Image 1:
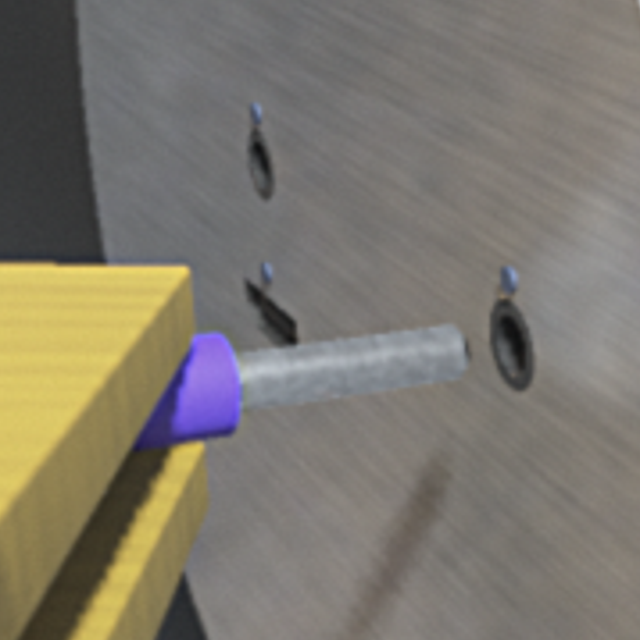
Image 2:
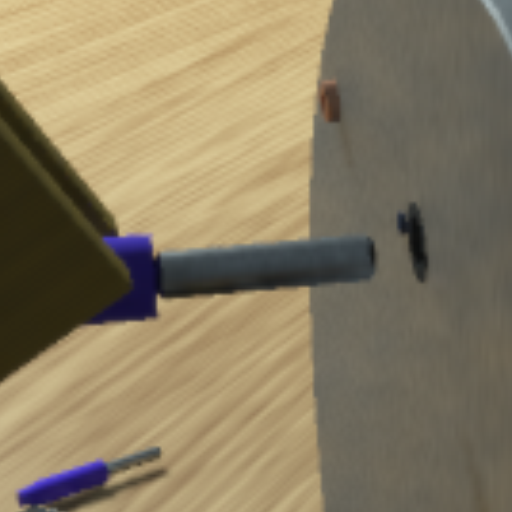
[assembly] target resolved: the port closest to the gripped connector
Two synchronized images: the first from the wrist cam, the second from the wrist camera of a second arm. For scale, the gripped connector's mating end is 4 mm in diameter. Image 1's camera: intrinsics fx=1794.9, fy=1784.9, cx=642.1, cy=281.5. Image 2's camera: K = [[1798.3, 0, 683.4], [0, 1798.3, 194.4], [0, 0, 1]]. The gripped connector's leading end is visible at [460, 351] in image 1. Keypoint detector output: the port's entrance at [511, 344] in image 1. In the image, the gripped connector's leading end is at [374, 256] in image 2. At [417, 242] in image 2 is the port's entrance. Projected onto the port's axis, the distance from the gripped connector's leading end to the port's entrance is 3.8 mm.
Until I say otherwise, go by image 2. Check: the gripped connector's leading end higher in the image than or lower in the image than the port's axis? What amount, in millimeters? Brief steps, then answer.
Tip at [374, 256], port at [417, 242]
Gap along the axis ≈ 3.8 mm
Pushed straight in, it lands at [417, 251]
Its miss has a component of 9.0 px down in the image
Scale that way ≈ 11.66 px/mm
Offset = 9.0 / 11.66 = 0.8 mm
So: 0.8 mm lower
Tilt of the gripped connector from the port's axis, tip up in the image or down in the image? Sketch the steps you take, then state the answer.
Tip at [374, 256]
10 mm back along its center line: [254, 267]
If it were straight, that would be at [255, 271]
The difference has a component of 4.1 px up in the image
At about 11.99 px/mm, that's 4.1 / 11.99 = 0.3 mm
Its rear end leans asin(0.3 / 10) = 2° that way, so its tip points down in the image
So: Down
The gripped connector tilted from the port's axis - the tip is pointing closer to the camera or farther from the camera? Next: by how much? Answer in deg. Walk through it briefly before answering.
If it were straight, the gripped connector would be seen about 80° from end-on
It's seen about 84° from end-on
Its rear end leans 84 - 80 = 4° farther from the camera, so its tip points closer to the camera
So: 4° closer
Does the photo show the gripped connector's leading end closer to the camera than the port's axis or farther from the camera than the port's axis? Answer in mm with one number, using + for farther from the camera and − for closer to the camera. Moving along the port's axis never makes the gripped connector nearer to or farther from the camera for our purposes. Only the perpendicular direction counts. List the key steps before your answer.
Image 2: tip at [374, 256], port at [417, 242]
Image 1: tip at [460, 351], port at [511, 344]
Let g be the gap along the axis, d the offset away from image 2's camera, and s the offset downward in image 2
s ≈ 0.8 mm
In image 2 it looks 3.7 mm out along the axis: 0.98 g + 0.2 d = 3.7
In image 1 it looks -0.3 mm across the axis (down is positive): -1.0 d - 0.08 s = -0.3
Solving: g = 3.7 mm, d = 0.2 mm
So: +0.2
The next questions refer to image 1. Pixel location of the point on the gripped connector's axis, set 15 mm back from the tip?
[264, 379]
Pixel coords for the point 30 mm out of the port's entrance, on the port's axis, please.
[104, 433]
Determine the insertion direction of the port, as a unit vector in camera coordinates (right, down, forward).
[0.85, -0.18, 0.50]
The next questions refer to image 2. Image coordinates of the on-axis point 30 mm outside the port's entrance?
[48, 287]
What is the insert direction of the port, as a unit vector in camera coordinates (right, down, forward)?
[0.93, -0.11, 0.34]
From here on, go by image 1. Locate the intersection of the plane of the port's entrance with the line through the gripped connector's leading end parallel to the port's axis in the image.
[506, 341]
